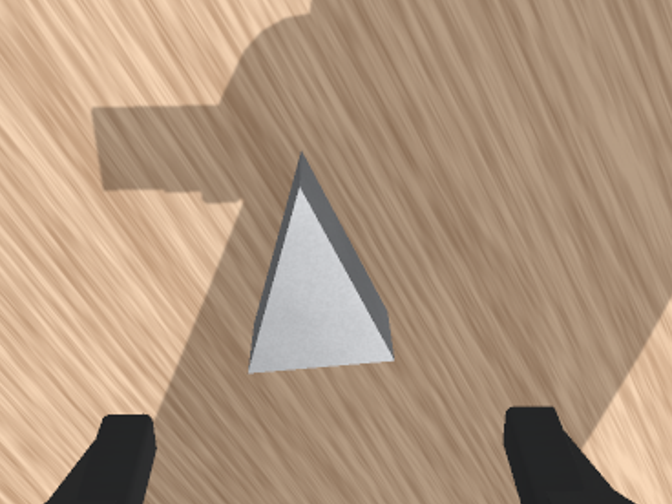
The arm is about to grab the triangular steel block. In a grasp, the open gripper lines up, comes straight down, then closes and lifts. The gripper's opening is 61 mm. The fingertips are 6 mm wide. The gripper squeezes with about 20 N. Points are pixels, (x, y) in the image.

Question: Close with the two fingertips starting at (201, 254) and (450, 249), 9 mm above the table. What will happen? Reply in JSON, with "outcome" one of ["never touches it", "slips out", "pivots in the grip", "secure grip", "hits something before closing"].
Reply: {"outcome": "secure grip"}
